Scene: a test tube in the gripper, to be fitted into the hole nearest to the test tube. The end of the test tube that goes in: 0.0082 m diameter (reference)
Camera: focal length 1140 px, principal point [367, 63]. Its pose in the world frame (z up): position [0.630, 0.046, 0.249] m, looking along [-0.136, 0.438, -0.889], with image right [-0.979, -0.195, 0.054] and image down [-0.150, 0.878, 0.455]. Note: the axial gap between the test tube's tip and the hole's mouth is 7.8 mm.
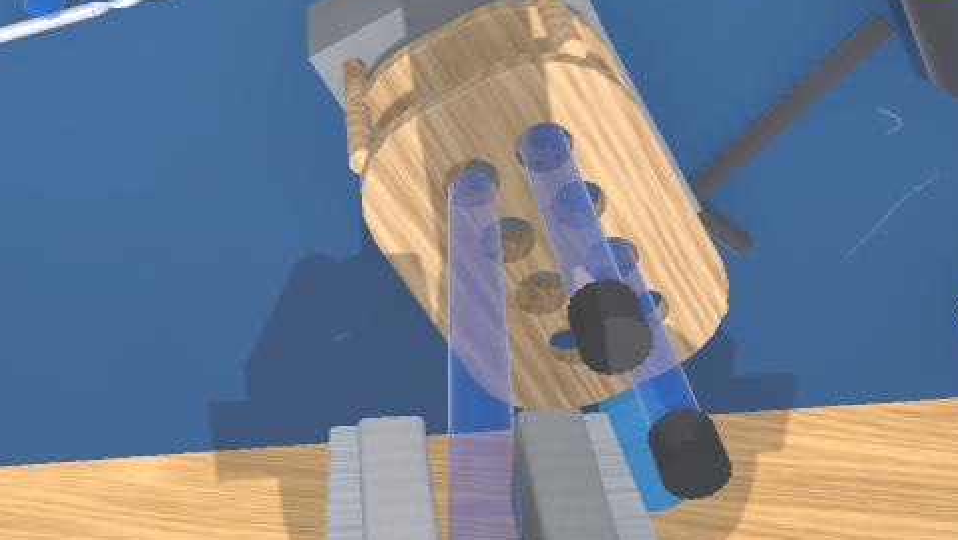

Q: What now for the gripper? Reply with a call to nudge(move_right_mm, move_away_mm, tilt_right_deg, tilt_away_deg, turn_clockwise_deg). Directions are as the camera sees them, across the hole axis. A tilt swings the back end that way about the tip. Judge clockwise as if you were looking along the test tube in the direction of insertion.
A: nudge(0.1, 4.0, 6, 2, 0)

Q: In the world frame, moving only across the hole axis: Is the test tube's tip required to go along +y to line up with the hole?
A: yes

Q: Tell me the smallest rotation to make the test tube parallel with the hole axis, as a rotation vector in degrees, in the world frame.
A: [1, -7, 0]

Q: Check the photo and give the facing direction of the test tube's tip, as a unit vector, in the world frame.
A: [-0.12, -0.01, -0.99]
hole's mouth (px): [471, 184]
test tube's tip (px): [472, 190]
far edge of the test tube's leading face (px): [476, 208]
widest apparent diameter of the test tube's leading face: 44 px
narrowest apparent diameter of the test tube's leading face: 37 px
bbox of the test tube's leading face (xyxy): [450, 172, 494, 209]
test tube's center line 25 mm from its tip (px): [475, 282]
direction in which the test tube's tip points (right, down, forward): [0.06, -0.44, 0.89]
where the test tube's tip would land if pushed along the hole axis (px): [466, 166]
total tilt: 7°
